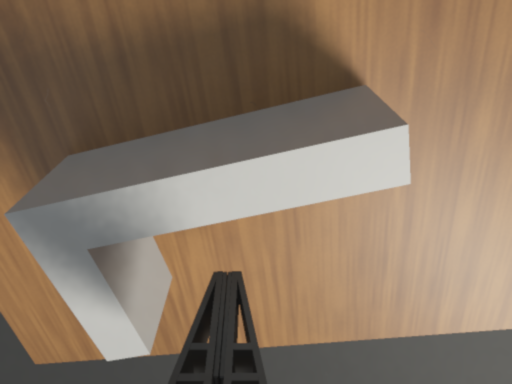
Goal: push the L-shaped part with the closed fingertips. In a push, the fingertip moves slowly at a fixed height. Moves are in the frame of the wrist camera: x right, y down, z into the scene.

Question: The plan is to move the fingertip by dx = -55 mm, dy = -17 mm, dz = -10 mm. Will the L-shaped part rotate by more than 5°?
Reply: Yes.
